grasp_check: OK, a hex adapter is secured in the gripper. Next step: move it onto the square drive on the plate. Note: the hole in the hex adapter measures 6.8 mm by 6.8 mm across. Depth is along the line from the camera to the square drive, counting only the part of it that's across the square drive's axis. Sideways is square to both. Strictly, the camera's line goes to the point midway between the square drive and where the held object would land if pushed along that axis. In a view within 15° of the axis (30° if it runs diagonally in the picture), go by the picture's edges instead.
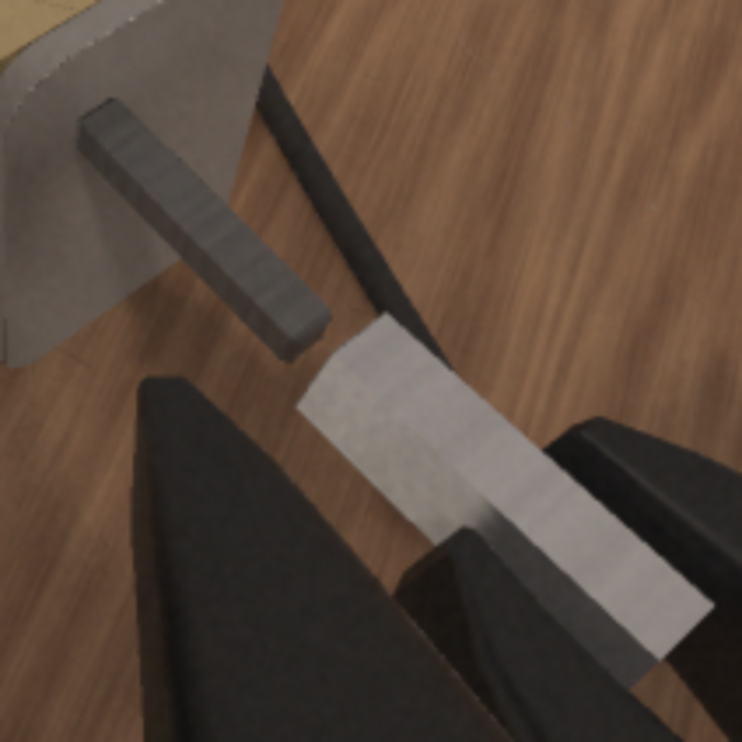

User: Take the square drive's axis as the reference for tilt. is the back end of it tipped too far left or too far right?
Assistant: right
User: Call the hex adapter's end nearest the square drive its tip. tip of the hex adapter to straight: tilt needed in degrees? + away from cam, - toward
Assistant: -5°
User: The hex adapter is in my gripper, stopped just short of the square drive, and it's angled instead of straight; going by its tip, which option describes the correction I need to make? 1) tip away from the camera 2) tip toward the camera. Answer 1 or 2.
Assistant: 2
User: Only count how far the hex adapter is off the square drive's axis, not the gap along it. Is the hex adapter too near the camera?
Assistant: Yes
